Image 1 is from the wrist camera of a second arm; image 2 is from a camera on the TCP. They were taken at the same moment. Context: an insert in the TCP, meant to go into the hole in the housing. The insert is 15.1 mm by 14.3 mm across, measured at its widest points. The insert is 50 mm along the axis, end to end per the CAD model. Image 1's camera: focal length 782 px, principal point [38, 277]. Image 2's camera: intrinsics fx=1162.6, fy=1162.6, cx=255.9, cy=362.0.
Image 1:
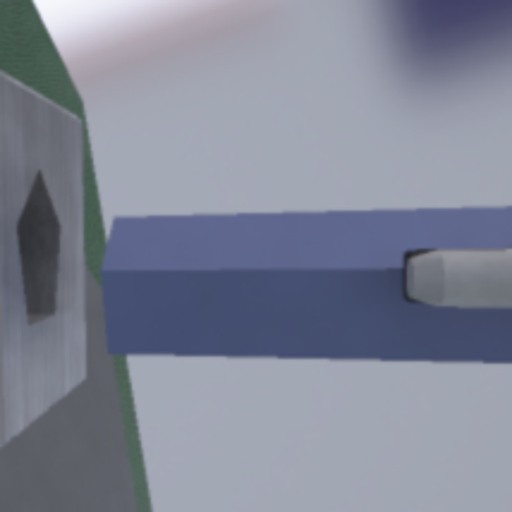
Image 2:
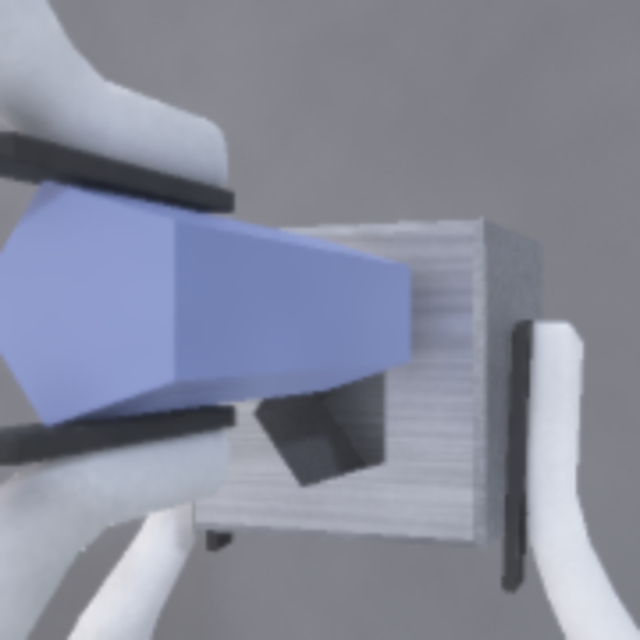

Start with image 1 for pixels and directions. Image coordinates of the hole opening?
[41, 252]
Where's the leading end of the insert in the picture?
[115, 289]
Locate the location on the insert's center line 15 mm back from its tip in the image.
[257, 289]
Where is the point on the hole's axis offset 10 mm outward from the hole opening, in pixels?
[142, 250]
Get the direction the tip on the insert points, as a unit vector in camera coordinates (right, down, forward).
[-0.96, 0.00, 0.28]
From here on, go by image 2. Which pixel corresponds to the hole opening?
[324, 415]
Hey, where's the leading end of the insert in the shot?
[347, 315]
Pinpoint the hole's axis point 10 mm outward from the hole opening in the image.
[288, 421]
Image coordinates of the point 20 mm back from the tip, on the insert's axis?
[269, 311]
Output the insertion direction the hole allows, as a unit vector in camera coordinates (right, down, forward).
[0.40, -0.02, 0.92]
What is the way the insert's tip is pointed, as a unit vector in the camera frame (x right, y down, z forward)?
[0.40, -0.02, 0.92]
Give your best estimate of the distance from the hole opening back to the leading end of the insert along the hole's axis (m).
0.0053 m
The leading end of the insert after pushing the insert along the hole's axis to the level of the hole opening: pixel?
[364, 315]
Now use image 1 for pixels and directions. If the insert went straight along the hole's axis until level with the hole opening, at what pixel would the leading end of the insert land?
[67, 289]
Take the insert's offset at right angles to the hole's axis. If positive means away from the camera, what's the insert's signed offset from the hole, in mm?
+10.6 mm
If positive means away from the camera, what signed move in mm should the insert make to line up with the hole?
-10.6 mm
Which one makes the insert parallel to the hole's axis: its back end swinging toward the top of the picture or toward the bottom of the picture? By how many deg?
0.0°
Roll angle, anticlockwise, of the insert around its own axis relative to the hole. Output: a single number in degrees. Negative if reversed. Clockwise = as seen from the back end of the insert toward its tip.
0.0
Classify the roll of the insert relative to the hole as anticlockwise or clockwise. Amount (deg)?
0.0°
